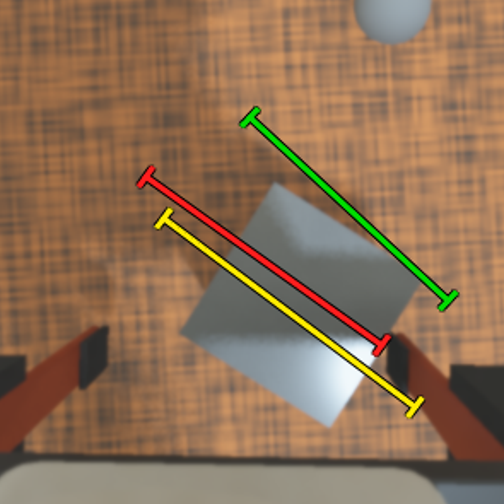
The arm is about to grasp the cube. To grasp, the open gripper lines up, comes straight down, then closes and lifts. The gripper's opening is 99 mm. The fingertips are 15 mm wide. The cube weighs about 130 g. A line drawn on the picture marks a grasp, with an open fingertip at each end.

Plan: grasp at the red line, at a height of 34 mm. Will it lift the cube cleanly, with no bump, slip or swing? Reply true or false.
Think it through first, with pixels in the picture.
Open fingertips: [145, 176] and [381, 345]
Way in: clear.
The fingers overlap it by 19 mm from their tips.
Width at the pads: 52 mm
Once gripped, the pads press on it head-on.
Weight: about 130 g
Center of mass: [296, 287], 2 mm horizontally from the middle of where it's gripped
The pads can hold that.
Answer: true
